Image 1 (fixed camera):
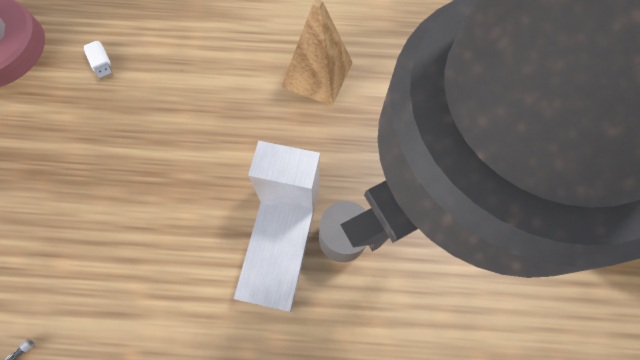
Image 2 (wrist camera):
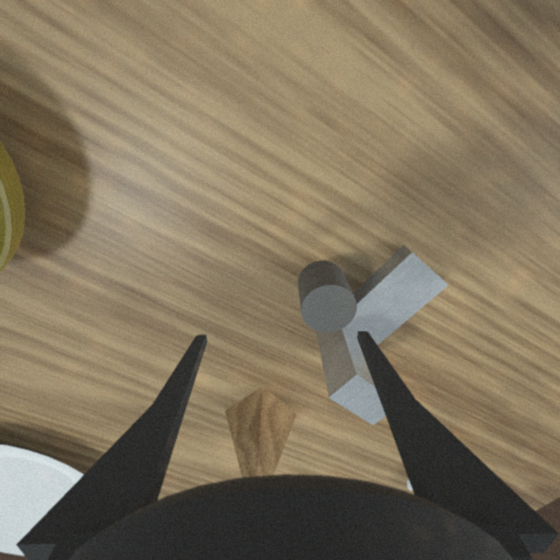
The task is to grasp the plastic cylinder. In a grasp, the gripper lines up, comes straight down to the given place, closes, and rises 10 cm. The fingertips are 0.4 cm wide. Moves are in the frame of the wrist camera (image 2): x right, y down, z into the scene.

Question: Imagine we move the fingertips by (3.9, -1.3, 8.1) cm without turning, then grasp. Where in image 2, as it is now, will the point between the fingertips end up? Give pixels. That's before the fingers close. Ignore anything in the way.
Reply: (336, 296)

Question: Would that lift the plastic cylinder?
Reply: Yes

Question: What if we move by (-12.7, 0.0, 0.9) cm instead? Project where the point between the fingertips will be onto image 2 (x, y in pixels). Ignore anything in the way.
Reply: (11, 332)

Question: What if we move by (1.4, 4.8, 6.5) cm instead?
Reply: (302, 391)

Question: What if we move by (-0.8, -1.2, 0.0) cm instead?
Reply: (263, 308)

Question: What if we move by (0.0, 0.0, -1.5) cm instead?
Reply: (282, 343)

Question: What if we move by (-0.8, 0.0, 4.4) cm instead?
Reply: (268, 322)

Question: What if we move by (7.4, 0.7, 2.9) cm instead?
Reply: (419, 338)

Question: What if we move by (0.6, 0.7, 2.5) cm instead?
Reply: (293, 340)
